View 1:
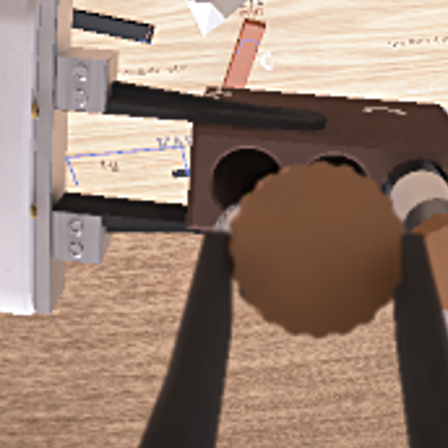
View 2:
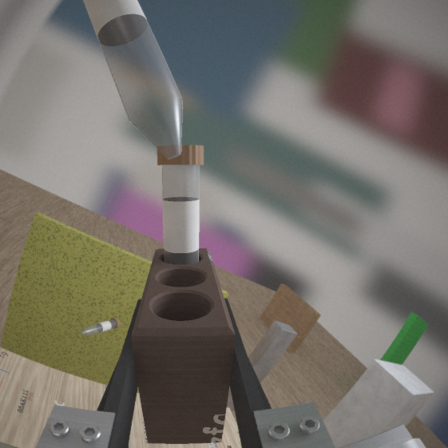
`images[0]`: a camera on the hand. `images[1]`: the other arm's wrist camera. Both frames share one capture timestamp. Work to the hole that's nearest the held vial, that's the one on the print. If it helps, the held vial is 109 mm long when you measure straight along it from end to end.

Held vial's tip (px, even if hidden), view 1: [245, 240]
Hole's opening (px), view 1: [247, 183]
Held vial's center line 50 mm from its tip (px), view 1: [268, 243]
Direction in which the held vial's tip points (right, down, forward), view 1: [-0.18, 0.21, 0.96]
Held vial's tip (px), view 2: [174, 156]
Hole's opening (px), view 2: [181, 303]
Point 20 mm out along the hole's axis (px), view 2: [180, 253]
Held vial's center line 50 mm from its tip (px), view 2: [126, 38]
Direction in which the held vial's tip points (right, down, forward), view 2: [0.36, 0.92, 0.16]
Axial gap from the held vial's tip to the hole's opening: 54 mm
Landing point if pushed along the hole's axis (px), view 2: [176, 302]
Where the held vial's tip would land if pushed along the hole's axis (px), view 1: [250, 178]
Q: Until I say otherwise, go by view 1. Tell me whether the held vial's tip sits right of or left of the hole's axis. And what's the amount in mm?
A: Right, 1 mm
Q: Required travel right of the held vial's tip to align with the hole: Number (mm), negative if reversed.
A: -1
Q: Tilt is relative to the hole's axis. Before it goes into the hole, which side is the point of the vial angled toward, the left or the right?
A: It's angled toward the left.
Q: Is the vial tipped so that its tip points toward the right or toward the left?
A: Its tip points toward the left.
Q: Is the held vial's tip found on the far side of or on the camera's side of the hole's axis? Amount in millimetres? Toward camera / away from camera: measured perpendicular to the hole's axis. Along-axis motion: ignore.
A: Camera's side, 2 mm
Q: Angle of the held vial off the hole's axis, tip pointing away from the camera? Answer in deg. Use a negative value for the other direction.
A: 21
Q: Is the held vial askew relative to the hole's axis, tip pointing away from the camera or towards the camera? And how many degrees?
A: Away, 21°
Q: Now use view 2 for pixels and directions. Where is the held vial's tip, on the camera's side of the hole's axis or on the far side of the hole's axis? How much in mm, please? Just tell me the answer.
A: Far side, 1 mm
